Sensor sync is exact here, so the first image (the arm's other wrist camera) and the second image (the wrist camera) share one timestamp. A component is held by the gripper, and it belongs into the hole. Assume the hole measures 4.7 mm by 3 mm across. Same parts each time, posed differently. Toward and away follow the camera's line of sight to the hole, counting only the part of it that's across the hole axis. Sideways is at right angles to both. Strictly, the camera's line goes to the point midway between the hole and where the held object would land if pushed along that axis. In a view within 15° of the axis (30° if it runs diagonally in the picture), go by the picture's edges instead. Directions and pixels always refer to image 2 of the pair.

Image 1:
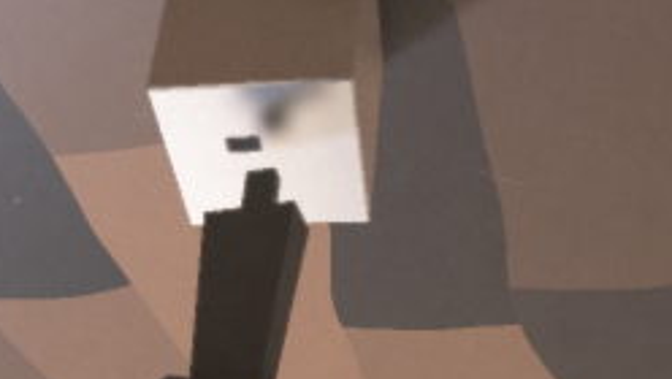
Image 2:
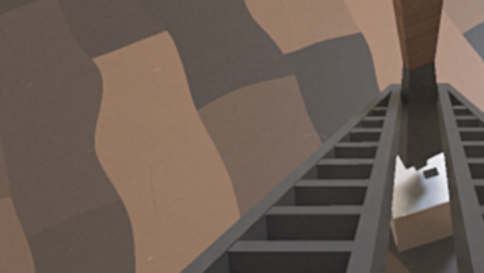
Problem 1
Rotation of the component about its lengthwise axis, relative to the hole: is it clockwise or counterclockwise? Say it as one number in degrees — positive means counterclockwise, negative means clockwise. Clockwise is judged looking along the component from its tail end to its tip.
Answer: 9.7

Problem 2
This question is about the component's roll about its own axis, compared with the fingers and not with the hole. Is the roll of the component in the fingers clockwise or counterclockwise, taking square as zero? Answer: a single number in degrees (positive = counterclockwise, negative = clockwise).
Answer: 27.3

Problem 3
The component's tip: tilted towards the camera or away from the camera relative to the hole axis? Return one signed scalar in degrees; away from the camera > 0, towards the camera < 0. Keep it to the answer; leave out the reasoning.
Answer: -1.4

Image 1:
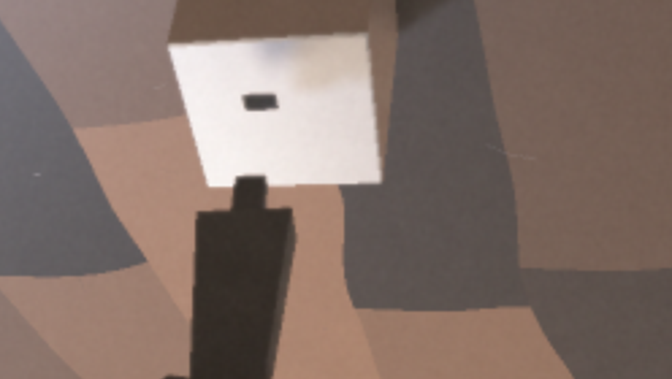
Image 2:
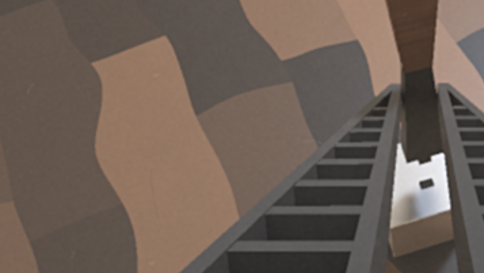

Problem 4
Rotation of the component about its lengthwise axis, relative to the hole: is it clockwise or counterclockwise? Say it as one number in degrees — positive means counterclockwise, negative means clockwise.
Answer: -1.6

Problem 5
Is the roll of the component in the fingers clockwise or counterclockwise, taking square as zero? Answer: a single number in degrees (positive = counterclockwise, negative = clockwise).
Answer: 16.2

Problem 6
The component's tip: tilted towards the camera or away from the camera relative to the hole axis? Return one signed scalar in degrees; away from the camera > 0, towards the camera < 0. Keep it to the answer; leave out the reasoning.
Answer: 1.0

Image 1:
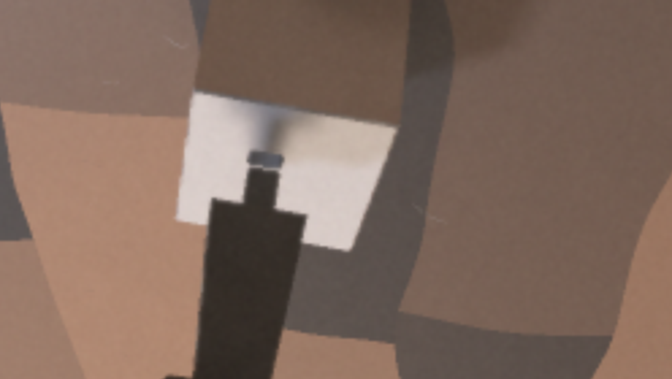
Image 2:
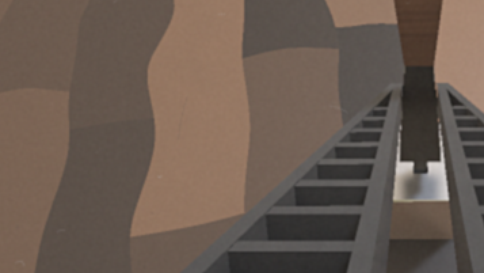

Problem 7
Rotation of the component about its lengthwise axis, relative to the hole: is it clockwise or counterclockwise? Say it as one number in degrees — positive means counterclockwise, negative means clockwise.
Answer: 0.0

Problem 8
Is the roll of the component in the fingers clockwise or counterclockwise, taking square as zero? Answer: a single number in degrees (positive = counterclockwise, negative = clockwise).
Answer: 0.0

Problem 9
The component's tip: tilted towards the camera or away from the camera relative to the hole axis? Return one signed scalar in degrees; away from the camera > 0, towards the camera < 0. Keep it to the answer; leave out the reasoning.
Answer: 0.0

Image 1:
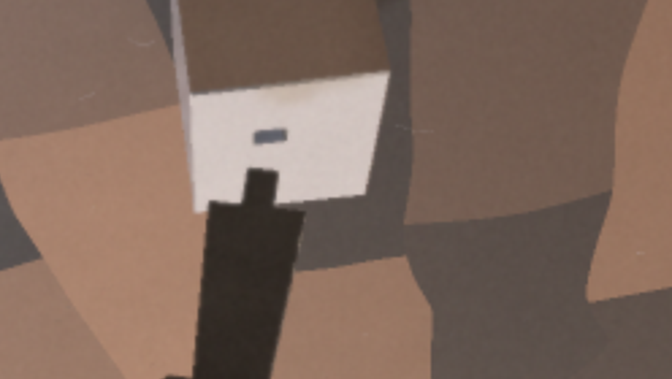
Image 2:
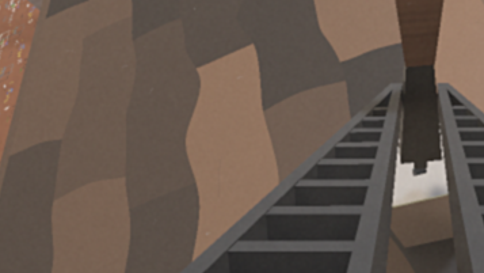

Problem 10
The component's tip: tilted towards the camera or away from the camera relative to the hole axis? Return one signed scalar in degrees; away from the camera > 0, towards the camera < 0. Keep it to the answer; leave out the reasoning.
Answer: 8.2
